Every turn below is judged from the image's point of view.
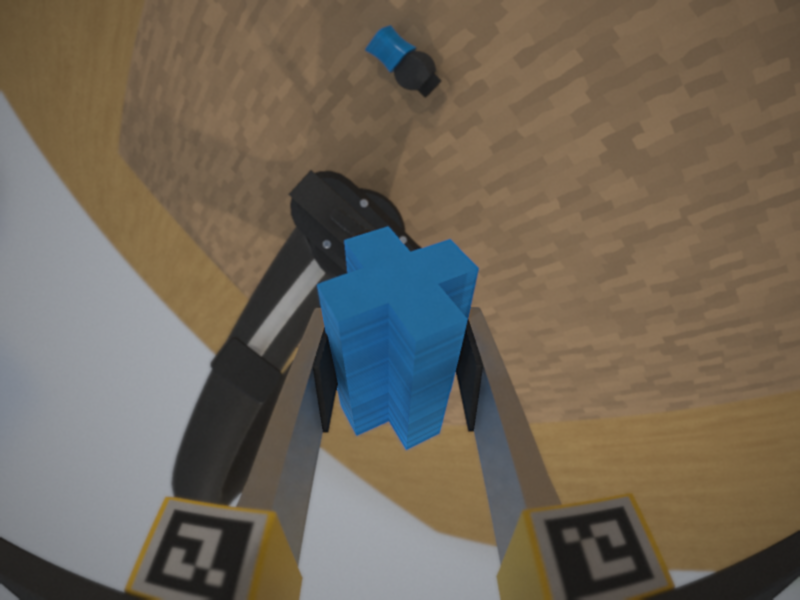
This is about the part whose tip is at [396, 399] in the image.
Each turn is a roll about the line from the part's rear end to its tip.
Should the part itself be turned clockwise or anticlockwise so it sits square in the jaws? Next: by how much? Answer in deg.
clockwise, 28 degrees

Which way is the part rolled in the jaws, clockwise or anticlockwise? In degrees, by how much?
anticlockwise, 28 degrees
